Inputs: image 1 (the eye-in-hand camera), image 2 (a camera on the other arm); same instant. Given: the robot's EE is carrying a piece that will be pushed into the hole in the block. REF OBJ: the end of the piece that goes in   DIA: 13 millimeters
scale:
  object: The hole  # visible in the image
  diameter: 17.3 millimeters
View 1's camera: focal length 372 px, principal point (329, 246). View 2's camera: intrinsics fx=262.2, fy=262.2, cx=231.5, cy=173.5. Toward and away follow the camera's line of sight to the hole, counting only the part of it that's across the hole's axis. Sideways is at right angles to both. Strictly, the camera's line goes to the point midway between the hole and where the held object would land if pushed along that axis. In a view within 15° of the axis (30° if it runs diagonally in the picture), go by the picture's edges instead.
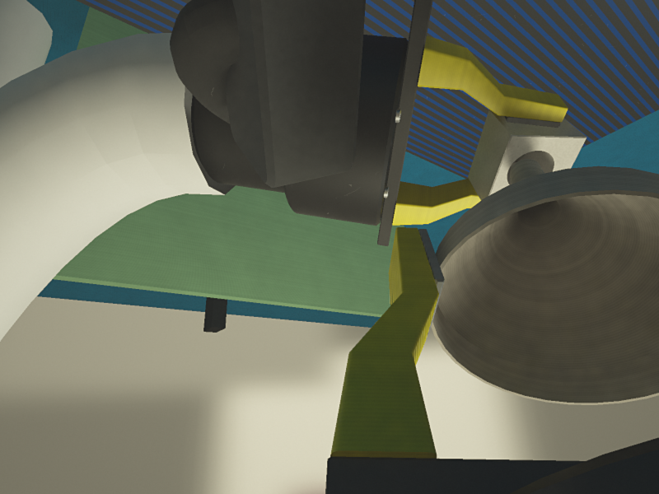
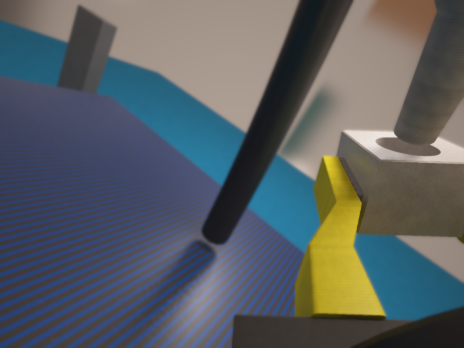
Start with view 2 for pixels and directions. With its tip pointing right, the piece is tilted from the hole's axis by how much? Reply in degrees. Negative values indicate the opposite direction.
-6
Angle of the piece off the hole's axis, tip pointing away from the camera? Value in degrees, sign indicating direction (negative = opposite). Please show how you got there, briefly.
If it were straight, the piece would be seen about 77° from end-on
It's seen about 61° from end-on
Its back end leans 77 - 61 = 16° toward the camera, so its tip points away from the camera
Final answer: +16
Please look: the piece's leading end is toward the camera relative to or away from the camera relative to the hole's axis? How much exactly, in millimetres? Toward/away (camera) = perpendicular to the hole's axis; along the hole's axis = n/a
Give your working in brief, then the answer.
View 2: tip at (414, 134), hole at (406, 145)
View 1: tip at (525, 172), hole at (530, 171)
Let g be the gap along the axis, d the offset away from view 2's camera, and s the offset to the right in view 2
s ≈ 0.9 mm
In view 2 it looks 3.4 mm out along the axis: 0.96 g + 0.26 d = 3.4
In view 1 it looks -0.8 mm out along the axis: 0.64 g + 0.76 d + 0.08 s = -0.8
Solving: g = 5.0 mm, d = -5.4 mm
Final answer: 5.4 mm toward
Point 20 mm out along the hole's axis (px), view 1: (554, 200)
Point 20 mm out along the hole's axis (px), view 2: (429, 76)
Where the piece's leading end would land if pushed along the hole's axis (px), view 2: (408, 151)
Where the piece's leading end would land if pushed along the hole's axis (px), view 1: (519, 165)
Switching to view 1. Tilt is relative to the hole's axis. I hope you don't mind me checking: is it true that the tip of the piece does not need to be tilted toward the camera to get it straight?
No
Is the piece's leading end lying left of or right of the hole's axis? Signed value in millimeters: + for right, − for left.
-1.5
